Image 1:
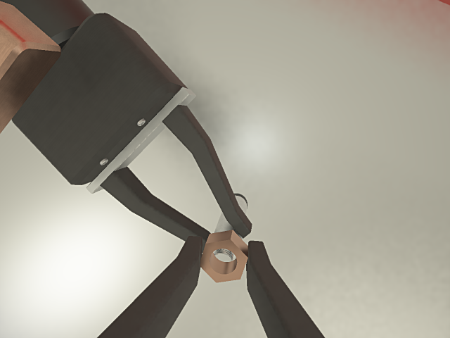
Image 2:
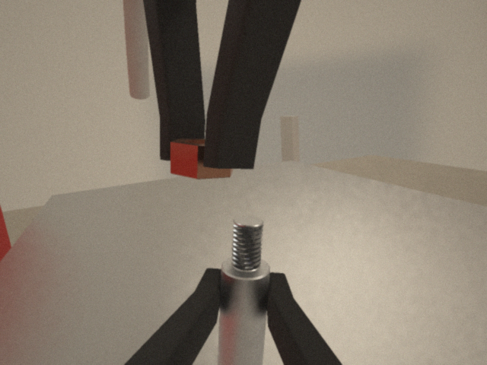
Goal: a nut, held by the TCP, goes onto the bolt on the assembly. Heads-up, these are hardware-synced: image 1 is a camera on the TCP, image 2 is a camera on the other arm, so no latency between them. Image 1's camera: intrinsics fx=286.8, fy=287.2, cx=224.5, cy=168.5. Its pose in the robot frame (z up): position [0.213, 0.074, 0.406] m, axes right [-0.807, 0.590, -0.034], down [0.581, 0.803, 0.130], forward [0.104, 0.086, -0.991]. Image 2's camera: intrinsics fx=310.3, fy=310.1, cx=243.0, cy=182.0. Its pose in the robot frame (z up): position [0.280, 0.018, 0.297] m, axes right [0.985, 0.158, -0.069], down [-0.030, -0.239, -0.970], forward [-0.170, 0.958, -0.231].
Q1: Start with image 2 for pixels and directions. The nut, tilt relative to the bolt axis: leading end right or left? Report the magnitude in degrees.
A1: 0.0 deg

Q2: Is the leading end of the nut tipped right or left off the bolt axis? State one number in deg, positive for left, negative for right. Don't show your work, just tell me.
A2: 0.0

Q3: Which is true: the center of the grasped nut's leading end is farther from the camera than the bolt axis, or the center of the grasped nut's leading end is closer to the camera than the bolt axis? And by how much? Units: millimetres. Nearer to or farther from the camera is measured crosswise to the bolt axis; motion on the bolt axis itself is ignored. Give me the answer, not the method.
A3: closer, 9 mm

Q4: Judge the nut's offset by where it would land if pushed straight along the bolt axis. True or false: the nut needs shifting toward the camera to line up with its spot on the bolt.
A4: False
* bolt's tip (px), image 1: (221, 262)
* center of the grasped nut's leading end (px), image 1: (225, 250)
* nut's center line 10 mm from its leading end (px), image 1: (223, 261)
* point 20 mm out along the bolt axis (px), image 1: (216, 284)
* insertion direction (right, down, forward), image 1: [0.12, -0.21, 0.97]
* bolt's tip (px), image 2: (248, 220)
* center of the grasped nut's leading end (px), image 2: (203, 172)
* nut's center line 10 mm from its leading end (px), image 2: (203, 142)
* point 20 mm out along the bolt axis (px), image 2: (251, 168)
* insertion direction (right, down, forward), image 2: [-0.05, 0.97, 0.23]
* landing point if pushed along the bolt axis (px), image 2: (202, 227)
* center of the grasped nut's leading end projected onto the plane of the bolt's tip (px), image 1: (230, 232)

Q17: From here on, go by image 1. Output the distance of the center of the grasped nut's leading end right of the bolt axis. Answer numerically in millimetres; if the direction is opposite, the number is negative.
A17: 1
